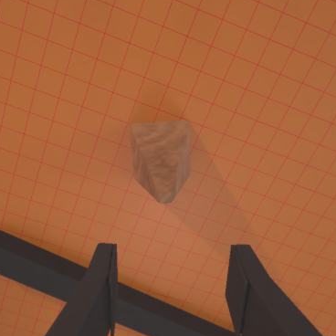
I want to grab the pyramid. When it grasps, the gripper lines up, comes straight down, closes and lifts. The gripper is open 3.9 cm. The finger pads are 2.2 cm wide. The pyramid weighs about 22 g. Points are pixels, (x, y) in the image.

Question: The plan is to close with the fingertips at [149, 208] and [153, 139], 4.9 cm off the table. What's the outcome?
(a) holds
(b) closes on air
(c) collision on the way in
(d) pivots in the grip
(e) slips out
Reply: a
